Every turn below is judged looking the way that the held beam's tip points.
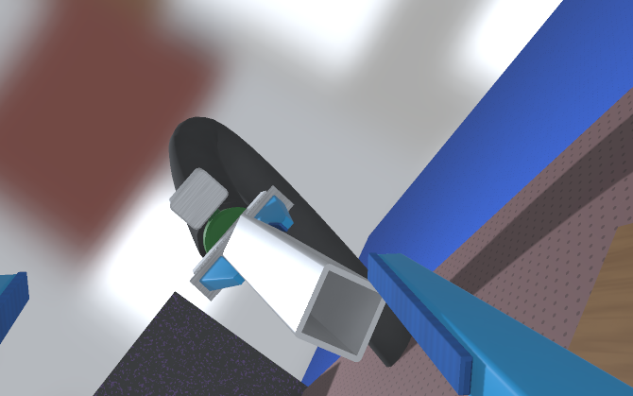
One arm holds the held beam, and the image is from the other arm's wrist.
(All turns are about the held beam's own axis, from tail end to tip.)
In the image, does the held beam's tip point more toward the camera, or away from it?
toward
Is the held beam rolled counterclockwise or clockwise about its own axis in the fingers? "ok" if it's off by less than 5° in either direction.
clockwise
